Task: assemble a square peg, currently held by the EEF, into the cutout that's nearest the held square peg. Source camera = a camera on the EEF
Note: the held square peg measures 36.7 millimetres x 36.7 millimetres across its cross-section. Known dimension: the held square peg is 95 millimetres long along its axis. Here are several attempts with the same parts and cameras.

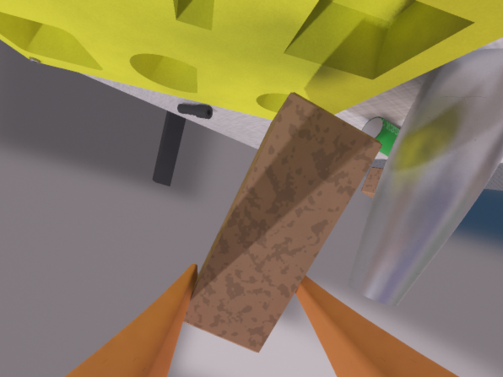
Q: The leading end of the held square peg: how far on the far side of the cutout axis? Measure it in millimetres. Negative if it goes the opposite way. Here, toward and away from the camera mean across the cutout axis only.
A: 10.0

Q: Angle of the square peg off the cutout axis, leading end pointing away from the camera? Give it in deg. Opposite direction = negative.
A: 6

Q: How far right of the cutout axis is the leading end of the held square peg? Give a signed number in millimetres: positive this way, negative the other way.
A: -5.8

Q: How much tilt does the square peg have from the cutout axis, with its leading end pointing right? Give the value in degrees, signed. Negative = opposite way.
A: 14

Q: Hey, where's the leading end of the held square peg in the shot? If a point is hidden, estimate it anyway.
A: (319, 129)

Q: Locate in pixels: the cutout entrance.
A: (360, 40)

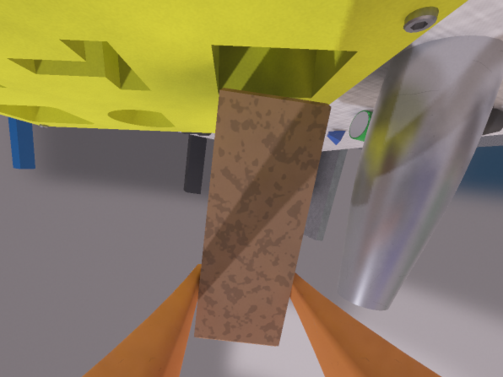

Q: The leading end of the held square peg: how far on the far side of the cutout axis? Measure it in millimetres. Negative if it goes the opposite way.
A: 5.9

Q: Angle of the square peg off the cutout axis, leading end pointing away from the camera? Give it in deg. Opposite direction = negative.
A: 1

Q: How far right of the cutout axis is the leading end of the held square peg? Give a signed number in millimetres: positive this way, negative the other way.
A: -0.8

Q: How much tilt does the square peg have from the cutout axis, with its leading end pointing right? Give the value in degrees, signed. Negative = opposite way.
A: 5

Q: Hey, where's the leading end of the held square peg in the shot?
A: (268, 110)

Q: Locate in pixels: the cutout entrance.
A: (272, 77)

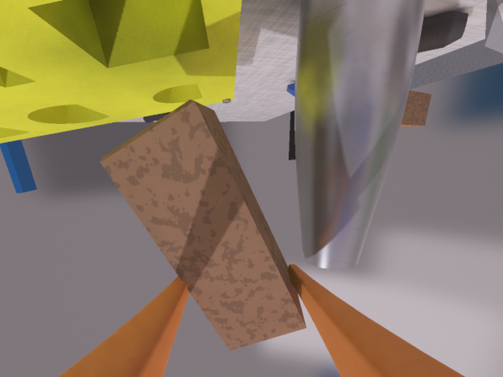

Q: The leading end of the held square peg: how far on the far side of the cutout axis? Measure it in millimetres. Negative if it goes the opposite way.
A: 5.0

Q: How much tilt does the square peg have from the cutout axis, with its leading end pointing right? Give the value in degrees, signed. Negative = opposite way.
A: -18

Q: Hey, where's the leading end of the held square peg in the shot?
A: (162, 130)

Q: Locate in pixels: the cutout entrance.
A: (140, 32)

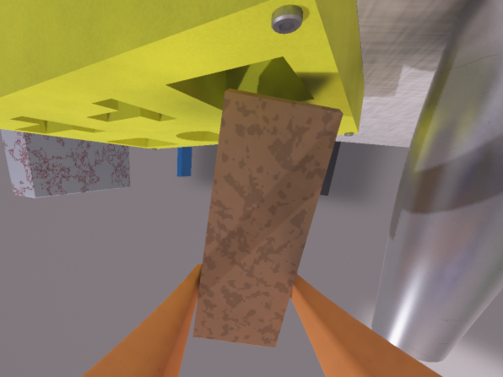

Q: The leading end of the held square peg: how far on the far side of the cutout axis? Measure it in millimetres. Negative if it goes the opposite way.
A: 0.0

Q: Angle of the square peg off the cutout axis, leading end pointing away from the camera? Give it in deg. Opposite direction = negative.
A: -3

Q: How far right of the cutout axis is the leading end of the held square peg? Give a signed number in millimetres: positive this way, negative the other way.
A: 11.1

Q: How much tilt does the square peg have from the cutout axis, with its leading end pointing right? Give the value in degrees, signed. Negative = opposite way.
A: 10

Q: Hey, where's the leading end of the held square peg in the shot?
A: (275, 109)

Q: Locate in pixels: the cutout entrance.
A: (246, 92)

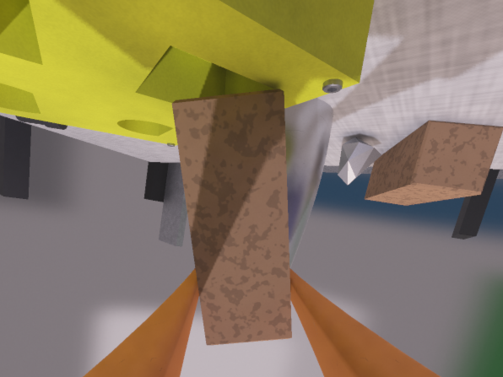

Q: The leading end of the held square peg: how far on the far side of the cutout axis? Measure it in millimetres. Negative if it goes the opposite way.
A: 3.6

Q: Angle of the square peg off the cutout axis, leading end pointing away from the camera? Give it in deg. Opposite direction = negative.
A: -2

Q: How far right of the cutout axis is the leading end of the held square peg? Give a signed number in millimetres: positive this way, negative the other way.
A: 9.2

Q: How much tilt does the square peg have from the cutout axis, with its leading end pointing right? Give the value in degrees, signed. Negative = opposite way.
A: -10

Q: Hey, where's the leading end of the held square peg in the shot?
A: (227, 110)

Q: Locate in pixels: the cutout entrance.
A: (204, 92)

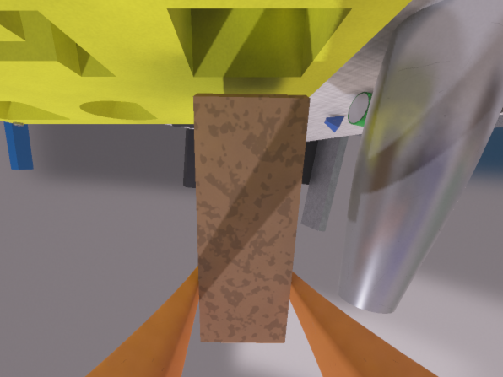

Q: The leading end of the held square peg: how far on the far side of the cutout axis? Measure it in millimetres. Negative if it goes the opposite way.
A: 17.1

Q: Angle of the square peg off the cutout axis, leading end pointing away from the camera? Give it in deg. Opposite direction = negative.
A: 0

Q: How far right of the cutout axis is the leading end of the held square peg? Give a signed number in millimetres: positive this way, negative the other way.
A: -0.9

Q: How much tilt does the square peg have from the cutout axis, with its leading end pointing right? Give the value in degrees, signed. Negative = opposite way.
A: 1

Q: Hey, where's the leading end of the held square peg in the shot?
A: (247, 107)

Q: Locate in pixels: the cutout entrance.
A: (251, 52)

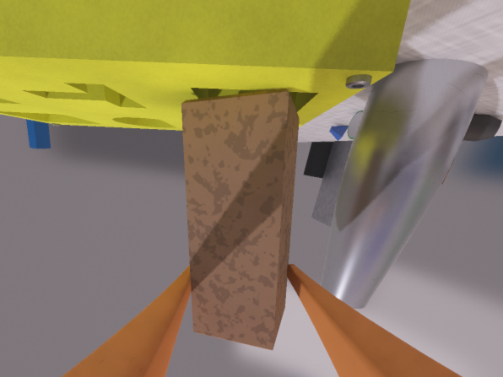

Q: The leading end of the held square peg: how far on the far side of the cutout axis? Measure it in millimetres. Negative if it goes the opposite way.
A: -3.5

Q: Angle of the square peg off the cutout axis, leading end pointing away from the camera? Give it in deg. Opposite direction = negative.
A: 4

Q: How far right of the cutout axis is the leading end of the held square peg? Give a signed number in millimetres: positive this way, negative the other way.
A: -1.9

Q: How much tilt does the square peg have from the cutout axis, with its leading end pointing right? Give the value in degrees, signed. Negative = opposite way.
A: -3

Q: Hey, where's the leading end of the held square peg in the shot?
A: (246, 108)

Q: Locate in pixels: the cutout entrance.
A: (251, 104)

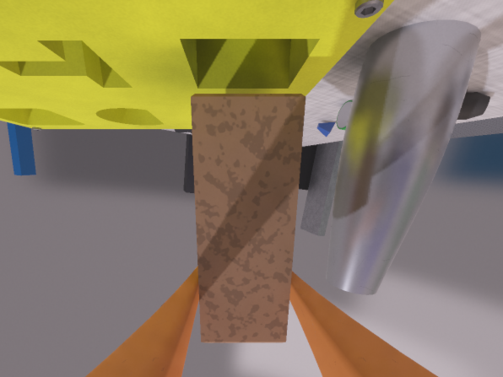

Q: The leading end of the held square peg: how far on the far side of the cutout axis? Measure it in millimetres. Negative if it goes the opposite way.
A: 0.0

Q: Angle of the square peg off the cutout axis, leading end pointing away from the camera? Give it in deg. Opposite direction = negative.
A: 0

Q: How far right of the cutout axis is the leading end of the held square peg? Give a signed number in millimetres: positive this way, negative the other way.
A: 0.0

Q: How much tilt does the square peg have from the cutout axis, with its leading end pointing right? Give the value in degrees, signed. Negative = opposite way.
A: 0

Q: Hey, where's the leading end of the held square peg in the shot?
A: (245, 108)

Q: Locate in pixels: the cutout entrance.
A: (245, 69)
